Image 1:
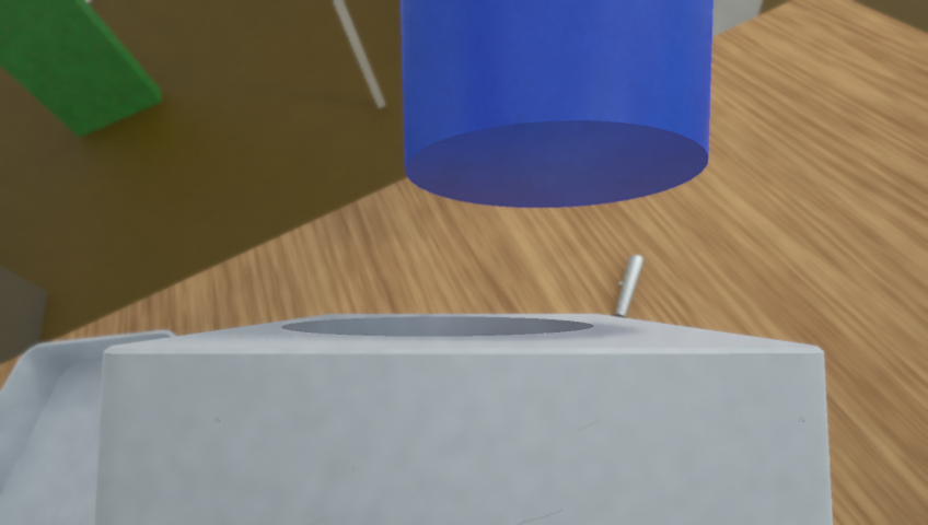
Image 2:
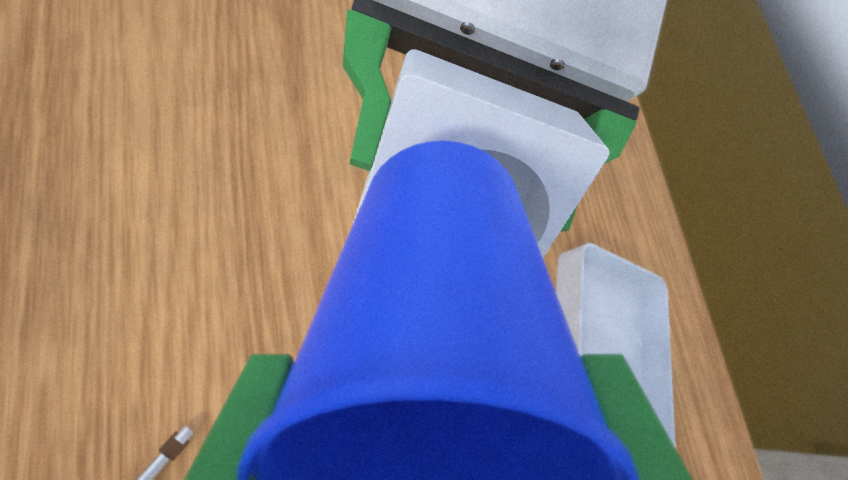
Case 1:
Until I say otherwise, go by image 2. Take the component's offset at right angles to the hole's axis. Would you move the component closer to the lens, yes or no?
No
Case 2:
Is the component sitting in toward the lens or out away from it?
in
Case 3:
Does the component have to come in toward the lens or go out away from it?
out
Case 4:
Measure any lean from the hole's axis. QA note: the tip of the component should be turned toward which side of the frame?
Left
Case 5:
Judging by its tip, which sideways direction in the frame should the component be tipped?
Left
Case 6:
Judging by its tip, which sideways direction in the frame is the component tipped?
Right
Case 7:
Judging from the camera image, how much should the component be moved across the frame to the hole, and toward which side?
9.8 mm toward the right
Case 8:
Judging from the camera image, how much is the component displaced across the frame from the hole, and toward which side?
9.8 mm toward the left
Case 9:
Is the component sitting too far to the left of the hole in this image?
Yes
